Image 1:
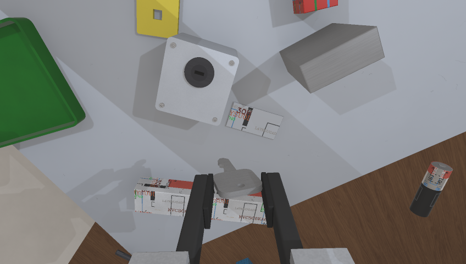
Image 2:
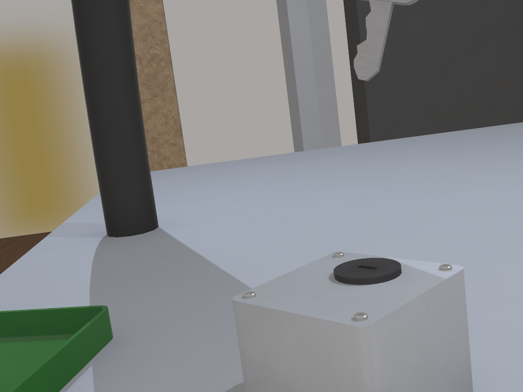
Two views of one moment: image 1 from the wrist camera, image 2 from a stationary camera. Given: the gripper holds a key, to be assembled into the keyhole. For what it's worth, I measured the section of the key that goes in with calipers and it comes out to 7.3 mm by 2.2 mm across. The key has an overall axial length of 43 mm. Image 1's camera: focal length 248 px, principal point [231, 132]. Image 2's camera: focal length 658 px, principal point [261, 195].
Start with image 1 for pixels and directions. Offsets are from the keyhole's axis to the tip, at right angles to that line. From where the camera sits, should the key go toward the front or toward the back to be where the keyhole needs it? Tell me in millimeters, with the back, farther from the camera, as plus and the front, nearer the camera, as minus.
-34.6 mm
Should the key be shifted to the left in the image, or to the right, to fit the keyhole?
It should be shifted to the left.
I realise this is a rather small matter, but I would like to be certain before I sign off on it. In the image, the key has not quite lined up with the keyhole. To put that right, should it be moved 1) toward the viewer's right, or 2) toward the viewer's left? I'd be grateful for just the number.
2
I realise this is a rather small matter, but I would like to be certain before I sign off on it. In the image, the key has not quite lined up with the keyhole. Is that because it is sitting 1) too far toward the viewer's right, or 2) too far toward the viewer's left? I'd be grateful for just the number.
1
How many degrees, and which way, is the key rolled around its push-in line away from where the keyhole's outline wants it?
18.7° counterclockwise.
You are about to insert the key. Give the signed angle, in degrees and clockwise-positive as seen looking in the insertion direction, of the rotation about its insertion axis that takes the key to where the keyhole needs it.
+18.7°
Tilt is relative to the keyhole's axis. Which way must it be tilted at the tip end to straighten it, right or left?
right
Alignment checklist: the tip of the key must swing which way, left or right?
right
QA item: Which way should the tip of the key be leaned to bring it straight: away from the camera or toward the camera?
The tip should be leaned 13.2° toward the camera.
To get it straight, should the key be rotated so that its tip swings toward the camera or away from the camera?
Toward the camera
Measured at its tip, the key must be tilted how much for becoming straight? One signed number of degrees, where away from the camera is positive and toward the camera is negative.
-13.2°
